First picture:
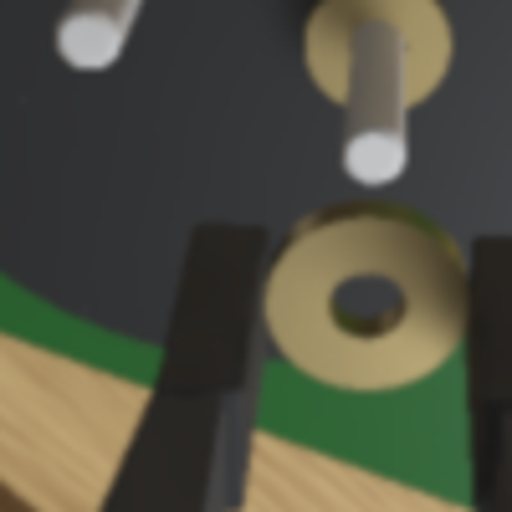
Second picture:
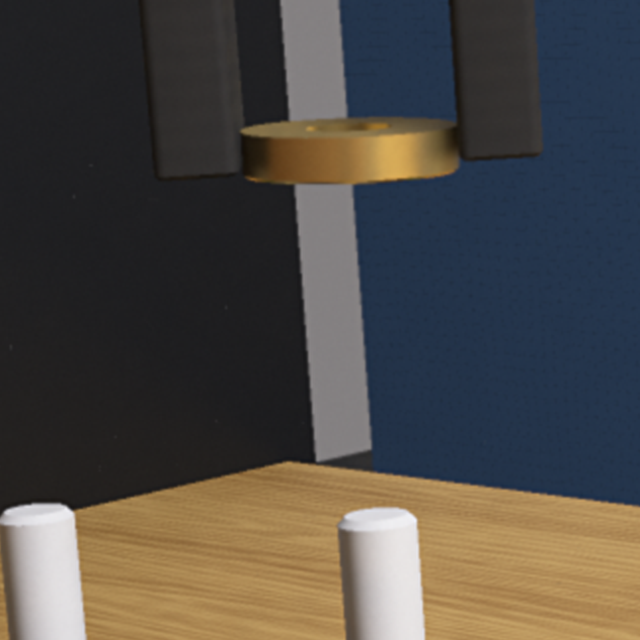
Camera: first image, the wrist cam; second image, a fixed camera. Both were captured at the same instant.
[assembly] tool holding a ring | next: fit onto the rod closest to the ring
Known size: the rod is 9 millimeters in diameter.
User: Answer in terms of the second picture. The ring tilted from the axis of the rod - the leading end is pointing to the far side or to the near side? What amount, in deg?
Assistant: 1.1° to the far side
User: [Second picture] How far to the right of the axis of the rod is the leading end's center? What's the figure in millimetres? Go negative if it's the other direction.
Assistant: 0.0
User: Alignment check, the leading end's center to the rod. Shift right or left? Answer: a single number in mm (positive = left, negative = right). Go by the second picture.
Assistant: 0.0
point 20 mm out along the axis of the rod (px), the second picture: (363, 337)
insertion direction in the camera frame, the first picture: [0.08, -0.49, 0.87]
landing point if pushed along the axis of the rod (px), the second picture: (375, 511)
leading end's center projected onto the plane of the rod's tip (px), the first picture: (372, 146)
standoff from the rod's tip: 38.2 mm
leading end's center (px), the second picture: (350, 172)
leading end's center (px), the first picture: (367, 284)
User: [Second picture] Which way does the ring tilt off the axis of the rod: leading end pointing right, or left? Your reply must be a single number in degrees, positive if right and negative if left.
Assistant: -1.9
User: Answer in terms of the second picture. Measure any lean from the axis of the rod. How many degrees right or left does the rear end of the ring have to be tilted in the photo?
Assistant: 1.9° left.
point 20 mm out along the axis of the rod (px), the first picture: (370, 223)
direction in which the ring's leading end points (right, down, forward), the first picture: [0.04, -0.51, 0.86]
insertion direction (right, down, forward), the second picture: [0.06, 0.98, 0.20]
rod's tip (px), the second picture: (376, 514)
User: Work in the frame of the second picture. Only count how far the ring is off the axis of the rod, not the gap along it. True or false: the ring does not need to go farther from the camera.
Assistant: True
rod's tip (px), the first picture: (373, 156)
